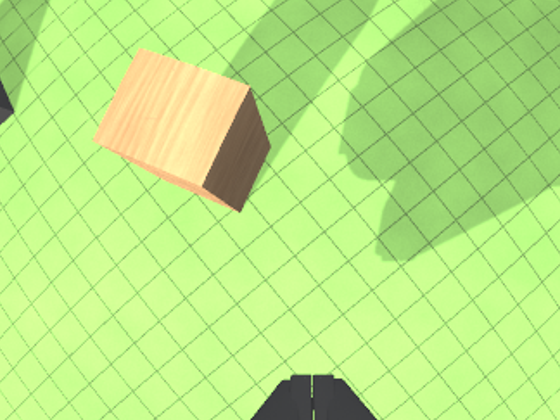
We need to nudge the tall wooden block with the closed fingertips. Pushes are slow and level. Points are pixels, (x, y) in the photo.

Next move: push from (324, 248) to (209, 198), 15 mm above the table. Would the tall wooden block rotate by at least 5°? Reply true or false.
true
